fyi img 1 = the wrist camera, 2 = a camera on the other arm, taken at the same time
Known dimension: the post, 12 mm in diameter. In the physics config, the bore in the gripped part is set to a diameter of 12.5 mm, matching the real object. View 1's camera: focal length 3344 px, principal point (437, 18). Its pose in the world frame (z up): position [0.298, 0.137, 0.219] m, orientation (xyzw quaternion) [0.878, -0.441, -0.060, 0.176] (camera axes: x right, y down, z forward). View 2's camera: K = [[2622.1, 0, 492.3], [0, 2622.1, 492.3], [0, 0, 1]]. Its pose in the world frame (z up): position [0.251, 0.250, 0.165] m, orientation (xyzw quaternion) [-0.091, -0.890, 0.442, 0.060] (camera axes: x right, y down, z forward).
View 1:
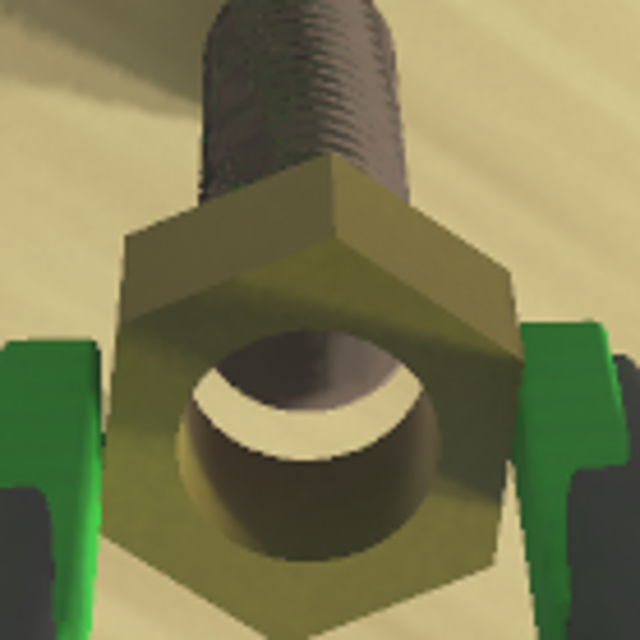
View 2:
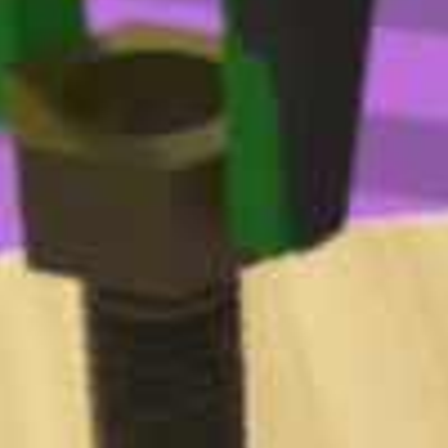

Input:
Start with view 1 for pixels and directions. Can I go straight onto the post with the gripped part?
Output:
Yes. It's lined up and straight, so slide it straight on.
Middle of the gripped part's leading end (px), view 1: (306, 350)
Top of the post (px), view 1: (307, 316)
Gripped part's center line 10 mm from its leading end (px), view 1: (308, 445)
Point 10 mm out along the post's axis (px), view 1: (310, 407)
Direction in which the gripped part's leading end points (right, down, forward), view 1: [-0.05, -0.36, 0.93]
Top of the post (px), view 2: (159, 265)
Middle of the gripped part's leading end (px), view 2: (157, 219)
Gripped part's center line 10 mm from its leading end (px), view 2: (149, 93)
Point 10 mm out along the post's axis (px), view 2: (151, 142)
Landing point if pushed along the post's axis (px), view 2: (159, 266)
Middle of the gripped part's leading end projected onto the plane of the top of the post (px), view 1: (305, 315)
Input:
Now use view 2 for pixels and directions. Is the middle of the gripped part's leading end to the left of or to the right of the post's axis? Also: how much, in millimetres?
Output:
Right, 0.1 mm
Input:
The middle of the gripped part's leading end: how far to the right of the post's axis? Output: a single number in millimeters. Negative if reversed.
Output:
0.1
